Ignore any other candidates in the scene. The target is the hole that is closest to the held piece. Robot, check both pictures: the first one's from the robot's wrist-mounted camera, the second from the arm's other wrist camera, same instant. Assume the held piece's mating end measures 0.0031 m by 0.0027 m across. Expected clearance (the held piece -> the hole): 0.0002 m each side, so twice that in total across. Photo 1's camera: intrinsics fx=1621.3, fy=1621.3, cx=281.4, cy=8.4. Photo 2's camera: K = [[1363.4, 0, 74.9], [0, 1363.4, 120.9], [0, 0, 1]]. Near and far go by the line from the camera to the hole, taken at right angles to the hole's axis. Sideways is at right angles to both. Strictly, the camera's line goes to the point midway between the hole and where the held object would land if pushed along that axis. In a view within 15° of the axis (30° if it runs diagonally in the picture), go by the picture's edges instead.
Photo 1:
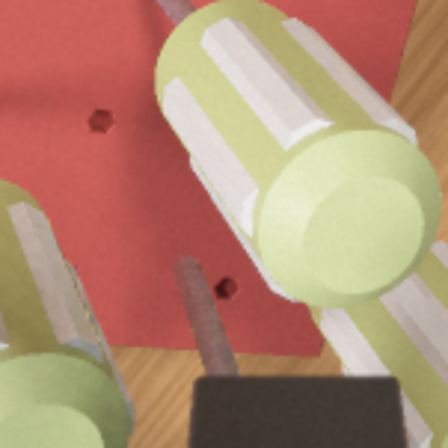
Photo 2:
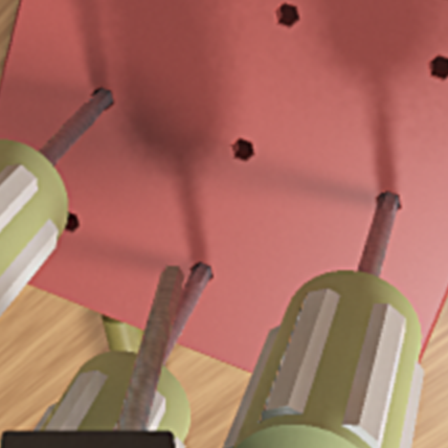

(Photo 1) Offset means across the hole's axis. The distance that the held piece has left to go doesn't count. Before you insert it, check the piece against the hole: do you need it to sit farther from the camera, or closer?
Farther
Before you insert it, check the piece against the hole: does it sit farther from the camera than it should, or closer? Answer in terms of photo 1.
Closer
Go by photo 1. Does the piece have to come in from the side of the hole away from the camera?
No
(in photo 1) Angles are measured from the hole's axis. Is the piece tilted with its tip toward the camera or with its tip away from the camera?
It's tilted 6° with its tip away from the camera.
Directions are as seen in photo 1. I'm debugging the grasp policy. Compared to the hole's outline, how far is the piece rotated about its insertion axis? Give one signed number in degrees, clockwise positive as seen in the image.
-15°
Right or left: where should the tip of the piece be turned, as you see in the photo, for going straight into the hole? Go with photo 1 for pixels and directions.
left
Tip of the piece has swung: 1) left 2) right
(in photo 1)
2
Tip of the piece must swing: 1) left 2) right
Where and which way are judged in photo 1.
1
